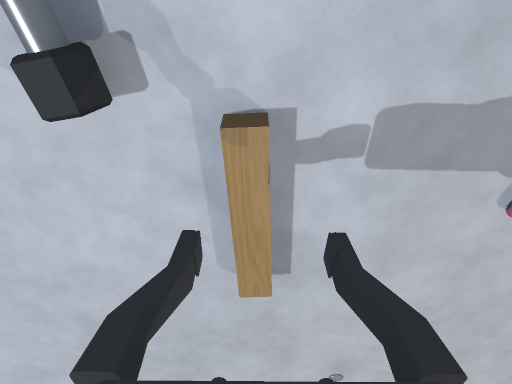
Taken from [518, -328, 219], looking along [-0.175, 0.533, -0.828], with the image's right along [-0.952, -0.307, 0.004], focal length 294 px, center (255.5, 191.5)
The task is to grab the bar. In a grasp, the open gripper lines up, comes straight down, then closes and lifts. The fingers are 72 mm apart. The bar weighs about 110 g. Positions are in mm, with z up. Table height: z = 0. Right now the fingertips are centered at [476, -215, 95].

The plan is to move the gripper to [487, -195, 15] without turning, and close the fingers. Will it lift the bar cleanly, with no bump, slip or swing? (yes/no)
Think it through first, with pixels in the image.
Open fingertips: [197, 189] and [283, 191]
Their height above the table: 15 mm
Way in: clear.
The fingers overlap it by 13 mm from their tips.
Width at the pads: 36 mm
Once gripped, the pads press on it about 5° from head-on.
Weight: about 110 g
Center of mass: [251, 219], 31 mm horizontally from the middle of where it's gripped
The pads can hold that.
Answer: yes
